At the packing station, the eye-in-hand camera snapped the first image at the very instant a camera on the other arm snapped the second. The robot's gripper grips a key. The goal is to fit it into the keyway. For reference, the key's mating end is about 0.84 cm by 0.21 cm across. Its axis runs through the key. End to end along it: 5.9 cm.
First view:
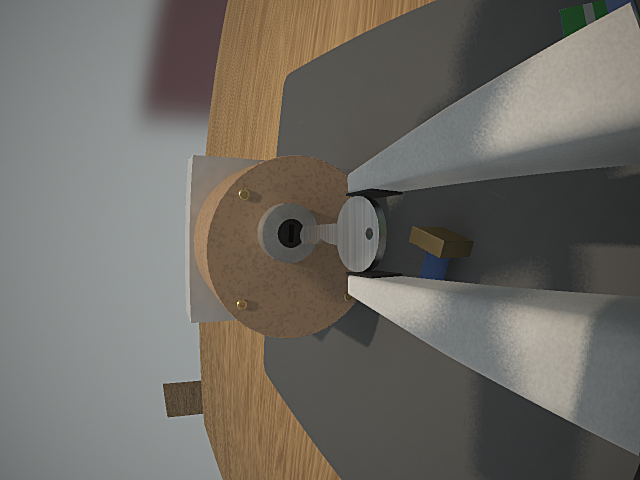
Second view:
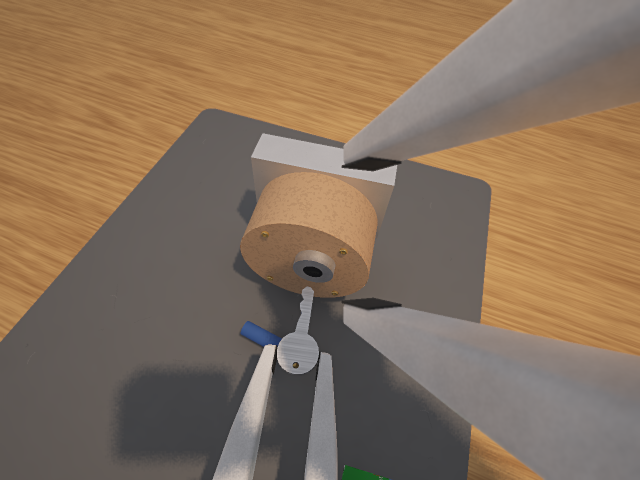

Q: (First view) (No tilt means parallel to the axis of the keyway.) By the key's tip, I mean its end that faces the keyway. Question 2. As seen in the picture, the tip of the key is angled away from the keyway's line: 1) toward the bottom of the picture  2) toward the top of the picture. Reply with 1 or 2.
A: 1
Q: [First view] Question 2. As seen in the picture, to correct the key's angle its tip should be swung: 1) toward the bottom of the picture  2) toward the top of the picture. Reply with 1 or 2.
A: 2
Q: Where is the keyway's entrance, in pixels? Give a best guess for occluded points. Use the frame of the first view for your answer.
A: (291,233)
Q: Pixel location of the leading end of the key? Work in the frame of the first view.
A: (302,235)
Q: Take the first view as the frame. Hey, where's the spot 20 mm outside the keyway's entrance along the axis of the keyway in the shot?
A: (309,236)
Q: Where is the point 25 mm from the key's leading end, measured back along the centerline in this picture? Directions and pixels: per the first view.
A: (329,234)
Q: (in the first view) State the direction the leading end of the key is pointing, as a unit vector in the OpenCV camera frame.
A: [-0.47, 0.00, 0.88]
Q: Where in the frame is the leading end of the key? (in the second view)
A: (308,287)
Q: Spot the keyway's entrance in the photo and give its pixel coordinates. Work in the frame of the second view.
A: (312,271)
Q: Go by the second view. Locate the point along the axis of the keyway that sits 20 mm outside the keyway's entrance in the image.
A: (306,296)
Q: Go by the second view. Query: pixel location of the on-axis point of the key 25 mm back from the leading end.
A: (303,321)
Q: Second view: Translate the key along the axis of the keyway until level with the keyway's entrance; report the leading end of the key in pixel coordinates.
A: (312,271)
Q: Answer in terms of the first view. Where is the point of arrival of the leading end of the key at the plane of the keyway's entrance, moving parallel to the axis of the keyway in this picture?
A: (291,233)
